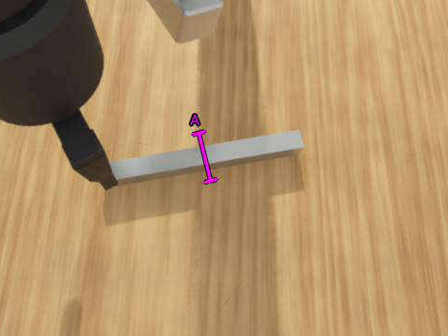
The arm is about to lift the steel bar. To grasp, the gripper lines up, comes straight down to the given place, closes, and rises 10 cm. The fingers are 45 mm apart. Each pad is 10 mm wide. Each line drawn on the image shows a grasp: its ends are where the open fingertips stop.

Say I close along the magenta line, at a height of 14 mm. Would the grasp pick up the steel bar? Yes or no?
Yes
